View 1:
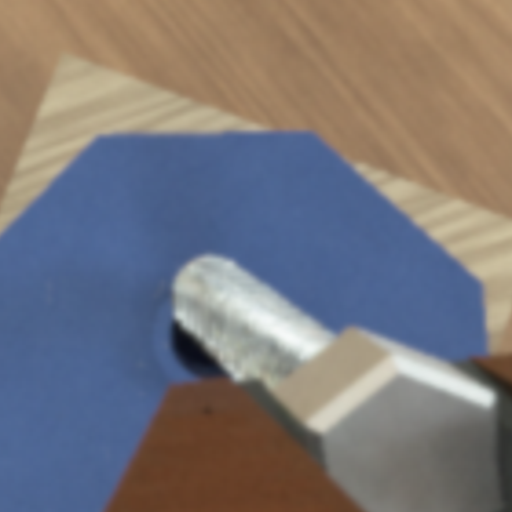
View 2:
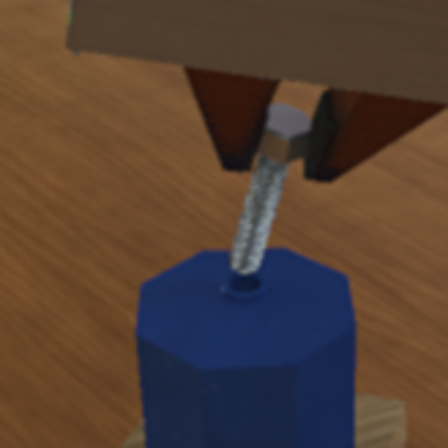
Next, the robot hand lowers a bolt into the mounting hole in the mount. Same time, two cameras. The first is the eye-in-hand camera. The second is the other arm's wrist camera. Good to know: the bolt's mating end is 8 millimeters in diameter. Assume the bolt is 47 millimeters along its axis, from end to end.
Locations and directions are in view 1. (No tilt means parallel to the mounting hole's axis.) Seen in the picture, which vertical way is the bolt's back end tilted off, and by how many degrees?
Down, 13.1°
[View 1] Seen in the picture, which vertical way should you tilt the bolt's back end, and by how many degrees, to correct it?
Up, 13.1°
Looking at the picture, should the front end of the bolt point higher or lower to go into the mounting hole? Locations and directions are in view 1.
lower
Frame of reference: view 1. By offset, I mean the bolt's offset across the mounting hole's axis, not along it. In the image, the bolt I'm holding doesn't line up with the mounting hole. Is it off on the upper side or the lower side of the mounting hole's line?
upper
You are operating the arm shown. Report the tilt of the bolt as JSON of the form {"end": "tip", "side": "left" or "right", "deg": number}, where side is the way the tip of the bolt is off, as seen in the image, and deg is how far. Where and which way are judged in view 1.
{"end": "tip", "side": "left", "deg": 13.3}
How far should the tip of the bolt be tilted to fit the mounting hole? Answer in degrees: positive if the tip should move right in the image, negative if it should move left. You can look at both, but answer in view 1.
+13.3°
